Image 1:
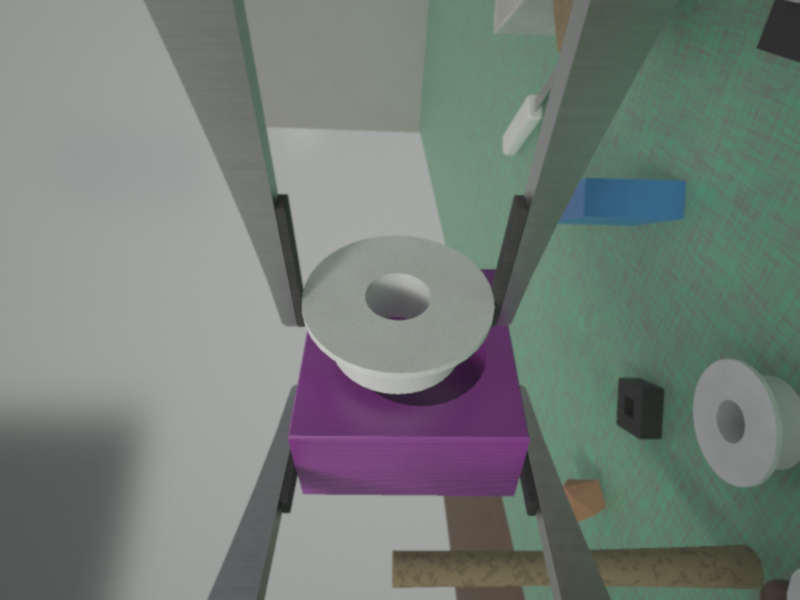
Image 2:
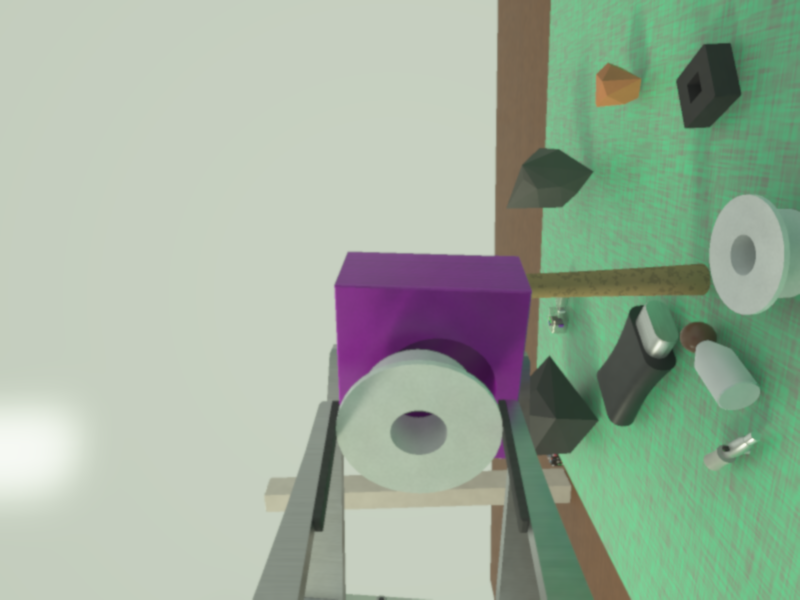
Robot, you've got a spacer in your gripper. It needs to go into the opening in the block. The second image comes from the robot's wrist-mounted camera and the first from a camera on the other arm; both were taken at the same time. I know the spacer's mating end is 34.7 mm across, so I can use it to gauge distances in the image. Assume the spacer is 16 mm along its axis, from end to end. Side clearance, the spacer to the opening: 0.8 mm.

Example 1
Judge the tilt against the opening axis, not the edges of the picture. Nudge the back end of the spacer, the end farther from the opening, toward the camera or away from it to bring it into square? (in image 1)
Away from it
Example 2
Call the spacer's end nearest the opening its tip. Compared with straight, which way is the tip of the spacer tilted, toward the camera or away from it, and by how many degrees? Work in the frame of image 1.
Away from the camera, 2°
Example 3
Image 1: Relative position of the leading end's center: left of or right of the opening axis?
left
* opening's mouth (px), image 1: (419, 350)
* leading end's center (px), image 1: (396, 339)
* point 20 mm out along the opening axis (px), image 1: (420, 297)
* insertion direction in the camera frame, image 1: [0.02, 0.73, 0.68]
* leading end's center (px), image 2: (418, 397)
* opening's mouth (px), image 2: (438, 388)
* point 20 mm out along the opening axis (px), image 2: (438, 429)
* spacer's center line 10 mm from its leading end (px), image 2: (418, 418)
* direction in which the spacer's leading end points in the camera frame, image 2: [0.03, -0.46, 0.89]
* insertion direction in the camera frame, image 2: [0.07, -0.43, 0.90]
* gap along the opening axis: 4.7 mm
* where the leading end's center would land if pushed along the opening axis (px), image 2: (418, 388)
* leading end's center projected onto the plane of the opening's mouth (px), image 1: (396, 351)
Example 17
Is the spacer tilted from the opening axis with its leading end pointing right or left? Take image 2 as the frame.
left
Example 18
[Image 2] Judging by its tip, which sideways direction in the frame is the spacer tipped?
Left
